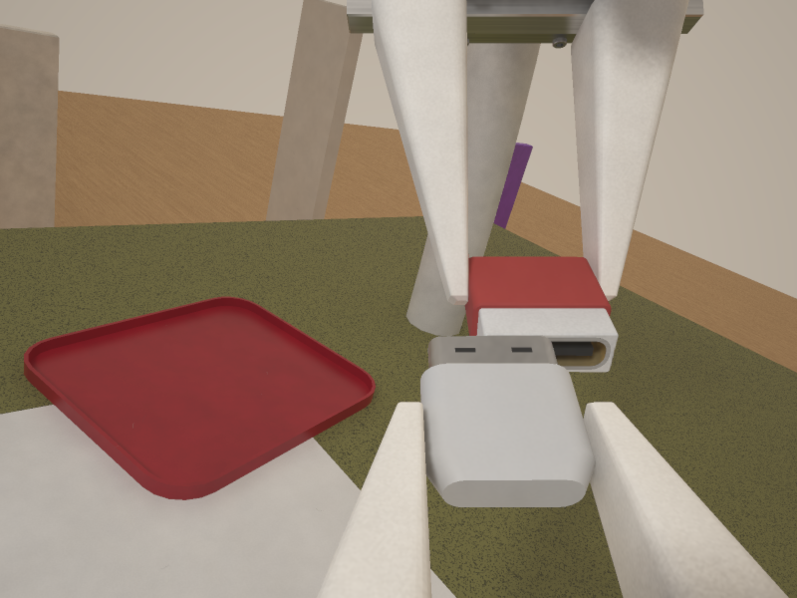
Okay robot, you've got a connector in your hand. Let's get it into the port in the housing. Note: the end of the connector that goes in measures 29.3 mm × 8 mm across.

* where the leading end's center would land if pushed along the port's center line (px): (485, 326)
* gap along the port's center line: 9 mm

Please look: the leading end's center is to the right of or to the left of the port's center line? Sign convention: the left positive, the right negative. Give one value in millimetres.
14
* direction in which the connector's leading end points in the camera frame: [0.00, -0.63, 0.77]
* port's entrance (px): (548, 353)

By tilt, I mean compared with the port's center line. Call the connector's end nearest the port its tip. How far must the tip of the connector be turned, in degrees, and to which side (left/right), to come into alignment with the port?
2 degrees, left

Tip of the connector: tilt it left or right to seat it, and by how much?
Left by 2°

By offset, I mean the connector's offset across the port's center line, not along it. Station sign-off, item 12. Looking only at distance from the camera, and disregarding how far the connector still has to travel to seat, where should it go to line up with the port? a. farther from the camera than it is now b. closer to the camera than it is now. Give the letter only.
a

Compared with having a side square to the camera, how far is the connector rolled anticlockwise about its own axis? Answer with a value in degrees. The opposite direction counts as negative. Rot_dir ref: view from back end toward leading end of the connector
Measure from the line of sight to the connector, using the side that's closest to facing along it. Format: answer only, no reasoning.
-12

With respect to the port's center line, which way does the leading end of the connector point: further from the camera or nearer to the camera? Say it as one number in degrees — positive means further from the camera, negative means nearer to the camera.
-6

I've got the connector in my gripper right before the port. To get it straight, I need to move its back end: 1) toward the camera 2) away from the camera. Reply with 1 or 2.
1
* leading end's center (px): (489, 347)
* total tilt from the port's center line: 6 degrees
